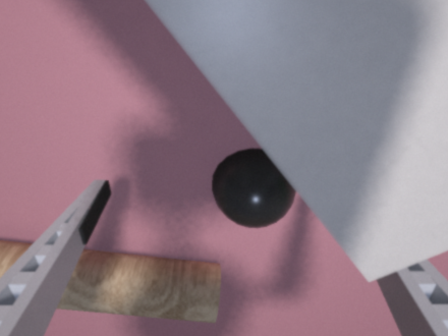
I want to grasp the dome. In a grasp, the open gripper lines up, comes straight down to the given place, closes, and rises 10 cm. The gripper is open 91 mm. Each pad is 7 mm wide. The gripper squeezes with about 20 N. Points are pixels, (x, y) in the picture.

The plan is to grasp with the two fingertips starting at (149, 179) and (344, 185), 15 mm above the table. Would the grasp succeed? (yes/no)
no
